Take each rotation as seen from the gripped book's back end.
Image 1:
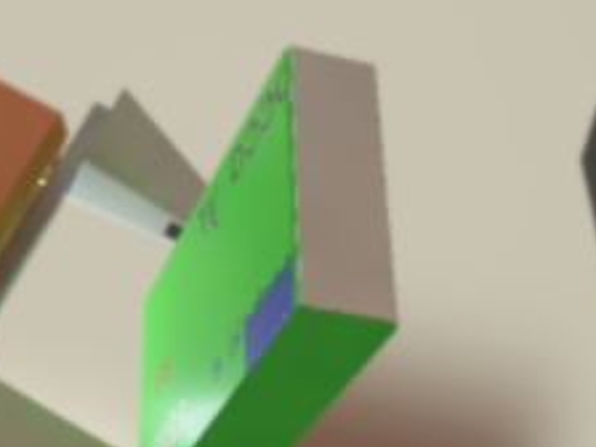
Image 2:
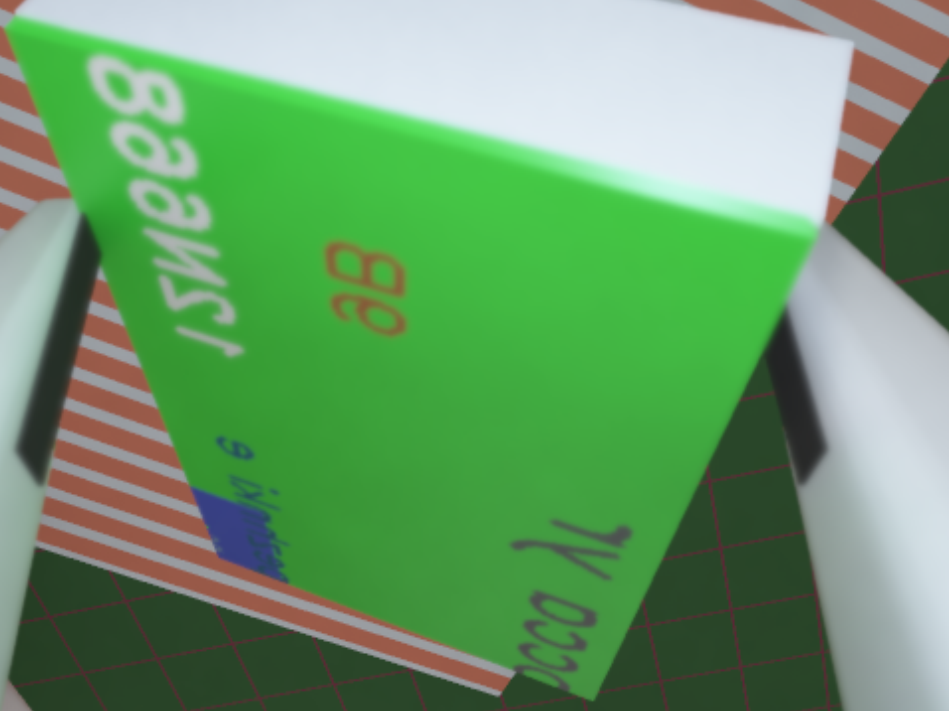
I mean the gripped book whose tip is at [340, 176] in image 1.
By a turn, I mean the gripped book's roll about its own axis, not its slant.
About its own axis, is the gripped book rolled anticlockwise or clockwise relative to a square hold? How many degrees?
21° clockwise
